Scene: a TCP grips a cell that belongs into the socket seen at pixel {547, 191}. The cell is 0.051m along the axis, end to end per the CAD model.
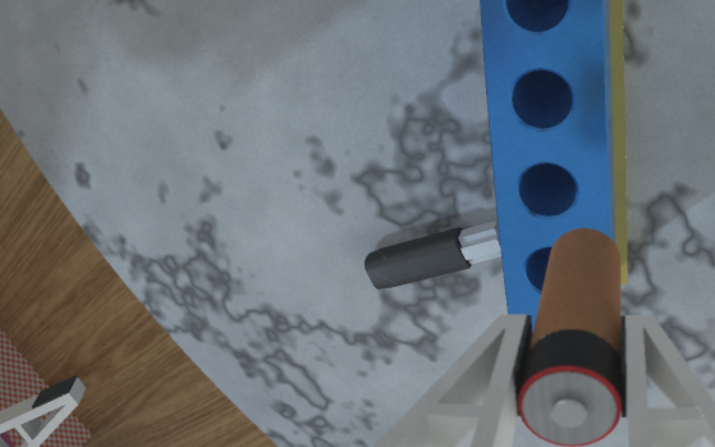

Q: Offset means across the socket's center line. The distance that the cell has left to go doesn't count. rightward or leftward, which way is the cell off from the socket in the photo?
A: rightward
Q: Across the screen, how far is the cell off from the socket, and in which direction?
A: 10.9 mm to the right
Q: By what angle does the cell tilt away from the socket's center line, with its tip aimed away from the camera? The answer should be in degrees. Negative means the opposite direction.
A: 6
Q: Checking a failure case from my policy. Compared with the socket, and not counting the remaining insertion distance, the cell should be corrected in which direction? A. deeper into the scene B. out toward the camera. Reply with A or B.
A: A
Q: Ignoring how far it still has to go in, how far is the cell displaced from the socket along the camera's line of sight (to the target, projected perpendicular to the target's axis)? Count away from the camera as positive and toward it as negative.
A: -4.9 mm
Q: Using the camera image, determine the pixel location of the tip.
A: (585, 259)
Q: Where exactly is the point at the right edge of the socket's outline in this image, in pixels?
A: (576, 196)
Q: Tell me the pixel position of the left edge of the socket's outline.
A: (518, 186)
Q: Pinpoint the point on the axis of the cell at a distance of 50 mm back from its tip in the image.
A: (569, 409)
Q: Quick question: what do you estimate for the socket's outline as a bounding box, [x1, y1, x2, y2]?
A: [518, 164, 576, 217]
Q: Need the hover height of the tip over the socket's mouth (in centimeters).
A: 3.88 cm
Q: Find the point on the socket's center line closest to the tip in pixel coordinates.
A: (528, 271)
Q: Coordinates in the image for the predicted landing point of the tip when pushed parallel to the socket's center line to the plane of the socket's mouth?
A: (592, 181)
